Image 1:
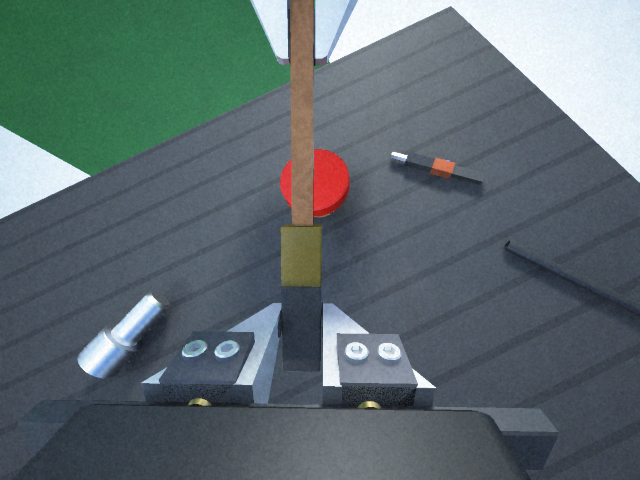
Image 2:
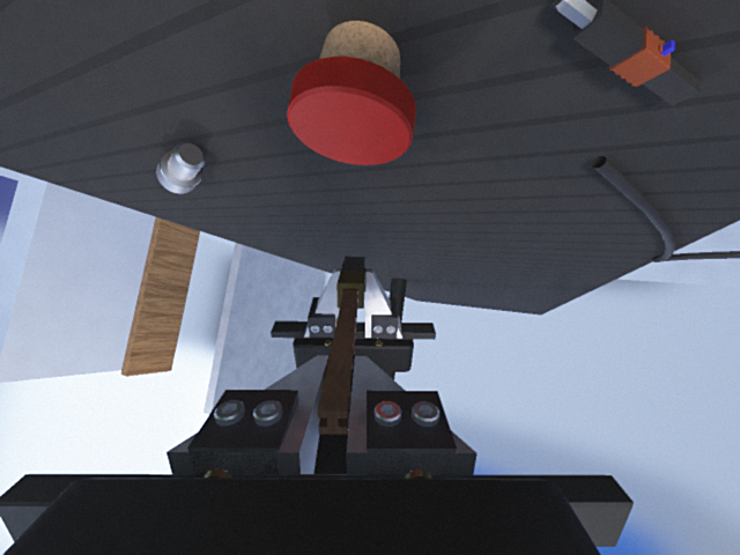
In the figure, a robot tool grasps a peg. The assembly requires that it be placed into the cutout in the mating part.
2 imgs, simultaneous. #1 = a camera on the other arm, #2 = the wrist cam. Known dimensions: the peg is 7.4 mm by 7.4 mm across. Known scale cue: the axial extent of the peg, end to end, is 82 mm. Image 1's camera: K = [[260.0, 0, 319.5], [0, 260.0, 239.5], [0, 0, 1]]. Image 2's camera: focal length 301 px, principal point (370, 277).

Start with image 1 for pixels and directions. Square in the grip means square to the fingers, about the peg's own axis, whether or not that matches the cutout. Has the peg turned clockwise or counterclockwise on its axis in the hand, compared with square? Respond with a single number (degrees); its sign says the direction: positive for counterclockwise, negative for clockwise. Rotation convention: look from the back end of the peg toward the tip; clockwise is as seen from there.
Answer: 0
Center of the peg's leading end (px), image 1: (303, 225)
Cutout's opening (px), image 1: (302, 225)
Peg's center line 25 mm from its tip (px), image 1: (302, 154)
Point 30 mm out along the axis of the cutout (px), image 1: (302, 139)
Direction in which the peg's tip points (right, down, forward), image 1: [-0.01, 0.99, 0.13]
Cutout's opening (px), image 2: (350, 296)
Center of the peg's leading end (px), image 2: (350, 296)
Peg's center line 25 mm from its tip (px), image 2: (347, 318)
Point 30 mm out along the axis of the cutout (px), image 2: (346, 323)
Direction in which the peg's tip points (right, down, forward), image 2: [-0.01, -0.32, 0.95]
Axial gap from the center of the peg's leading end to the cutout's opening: 0 mm
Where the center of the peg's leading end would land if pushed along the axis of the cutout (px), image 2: (350, 296)
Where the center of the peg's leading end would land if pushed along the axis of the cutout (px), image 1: (303, 225)
